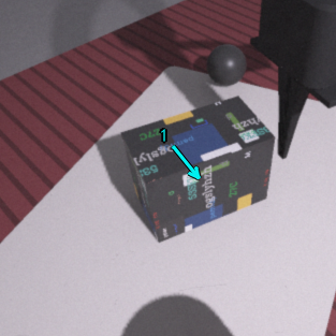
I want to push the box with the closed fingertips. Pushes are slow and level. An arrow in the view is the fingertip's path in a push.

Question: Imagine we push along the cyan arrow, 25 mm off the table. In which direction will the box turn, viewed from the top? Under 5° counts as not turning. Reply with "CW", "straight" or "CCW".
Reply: straight
